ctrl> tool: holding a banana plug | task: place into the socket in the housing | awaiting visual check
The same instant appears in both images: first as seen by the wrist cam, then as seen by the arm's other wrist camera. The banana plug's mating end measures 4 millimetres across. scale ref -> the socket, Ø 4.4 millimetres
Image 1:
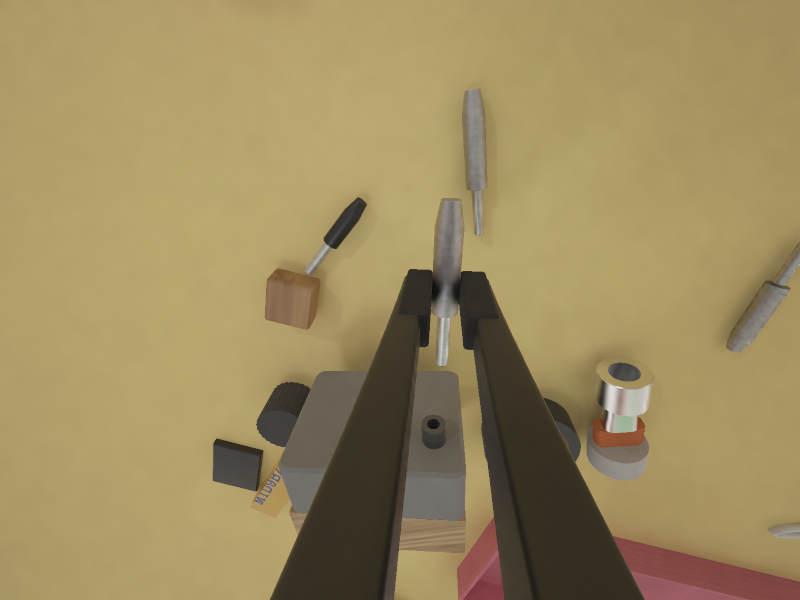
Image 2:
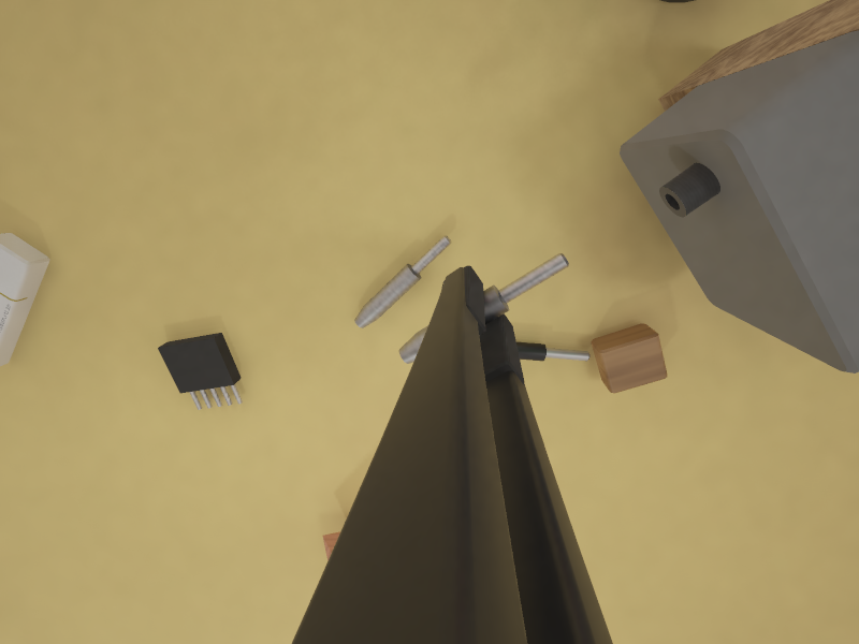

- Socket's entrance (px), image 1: (433, 424)
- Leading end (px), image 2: (566, 258)
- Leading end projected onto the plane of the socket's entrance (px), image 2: (661, 190)
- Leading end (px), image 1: (441, 363)
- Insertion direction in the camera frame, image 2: [0.77, -0.58, -0.28]
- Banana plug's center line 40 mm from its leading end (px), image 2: (432, 339)
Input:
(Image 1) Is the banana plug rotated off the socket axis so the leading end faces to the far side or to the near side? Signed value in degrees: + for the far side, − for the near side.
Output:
-4.1
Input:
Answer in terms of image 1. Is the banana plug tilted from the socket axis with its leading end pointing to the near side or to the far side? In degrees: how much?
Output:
Near side, 4.1°
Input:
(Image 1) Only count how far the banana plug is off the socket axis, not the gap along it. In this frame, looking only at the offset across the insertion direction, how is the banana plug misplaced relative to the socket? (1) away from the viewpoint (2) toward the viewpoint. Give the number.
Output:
1
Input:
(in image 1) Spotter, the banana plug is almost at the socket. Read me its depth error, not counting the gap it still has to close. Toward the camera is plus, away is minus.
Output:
-1.8 mm
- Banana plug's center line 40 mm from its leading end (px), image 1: (448, 237)
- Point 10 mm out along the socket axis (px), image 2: (631, 231)
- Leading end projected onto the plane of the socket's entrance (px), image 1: (442, 419)
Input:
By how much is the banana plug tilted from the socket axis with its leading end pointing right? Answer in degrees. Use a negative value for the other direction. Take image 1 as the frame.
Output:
-3.7
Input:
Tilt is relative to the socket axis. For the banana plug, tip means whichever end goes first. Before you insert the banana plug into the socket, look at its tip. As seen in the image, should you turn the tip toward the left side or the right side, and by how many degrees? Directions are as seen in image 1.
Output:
The right side, 3.7 degrees
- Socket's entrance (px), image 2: (672, 201)
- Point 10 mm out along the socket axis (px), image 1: (432, 402)
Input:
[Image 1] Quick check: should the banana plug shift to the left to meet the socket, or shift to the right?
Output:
It should shift to the left.
